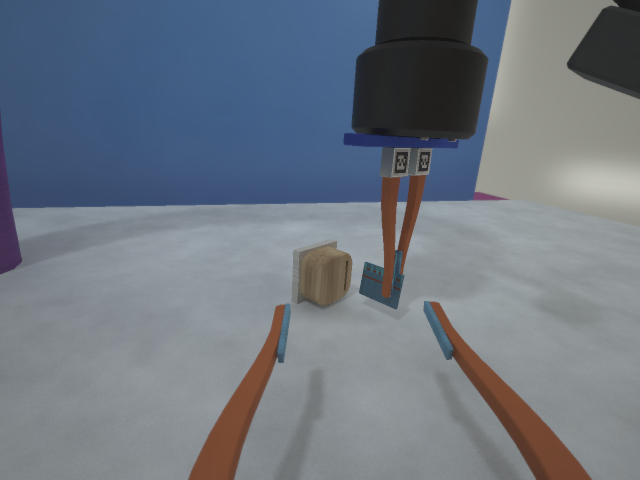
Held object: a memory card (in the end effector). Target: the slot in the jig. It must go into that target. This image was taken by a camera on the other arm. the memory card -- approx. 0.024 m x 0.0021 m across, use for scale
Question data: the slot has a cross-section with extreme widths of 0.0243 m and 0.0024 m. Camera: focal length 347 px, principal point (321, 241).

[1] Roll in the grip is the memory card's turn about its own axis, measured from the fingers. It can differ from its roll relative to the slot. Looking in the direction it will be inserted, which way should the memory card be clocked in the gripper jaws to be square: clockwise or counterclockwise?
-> Counterclockwise
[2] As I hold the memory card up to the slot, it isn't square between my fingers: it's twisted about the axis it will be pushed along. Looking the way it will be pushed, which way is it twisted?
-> Clockwise
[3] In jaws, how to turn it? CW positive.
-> -9.1°
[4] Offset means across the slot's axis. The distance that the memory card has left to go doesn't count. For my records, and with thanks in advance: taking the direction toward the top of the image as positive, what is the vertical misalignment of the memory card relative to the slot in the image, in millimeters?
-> +3.5 mm
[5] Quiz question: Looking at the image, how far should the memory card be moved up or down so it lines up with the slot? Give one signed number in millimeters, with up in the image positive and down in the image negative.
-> -3.5 mm
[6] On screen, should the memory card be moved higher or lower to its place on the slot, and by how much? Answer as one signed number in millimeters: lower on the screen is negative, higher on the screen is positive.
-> -3.5 mm
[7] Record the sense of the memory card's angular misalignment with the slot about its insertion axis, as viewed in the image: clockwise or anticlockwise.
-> clockwise
